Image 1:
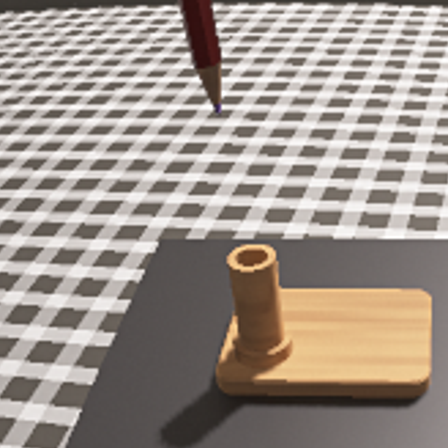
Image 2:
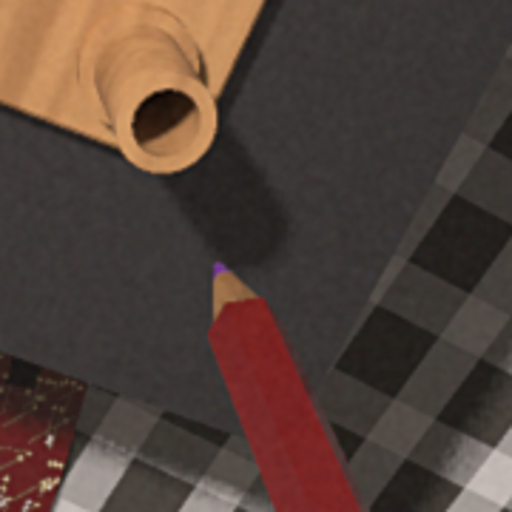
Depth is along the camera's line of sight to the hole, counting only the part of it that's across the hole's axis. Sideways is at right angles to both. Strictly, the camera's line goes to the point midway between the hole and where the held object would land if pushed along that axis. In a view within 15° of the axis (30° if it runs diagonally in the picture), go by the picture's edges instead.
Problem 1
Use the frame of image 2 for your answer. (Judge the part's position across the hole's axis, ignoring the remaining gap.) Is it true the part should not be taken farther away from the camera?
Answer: Yes

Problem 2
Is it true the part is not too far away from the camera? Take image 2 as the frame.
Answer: No

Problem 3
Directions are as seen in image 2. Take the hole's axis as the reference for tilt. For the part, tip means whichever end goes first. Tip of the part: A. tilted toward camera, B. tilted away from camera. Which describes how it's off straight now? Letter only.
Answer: A

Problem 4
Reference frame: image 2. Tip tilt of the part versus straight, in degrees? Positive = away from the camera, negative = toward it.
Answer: -6°

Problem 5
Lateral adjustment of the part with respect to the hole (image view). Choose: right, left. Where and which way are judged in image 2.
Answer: Right
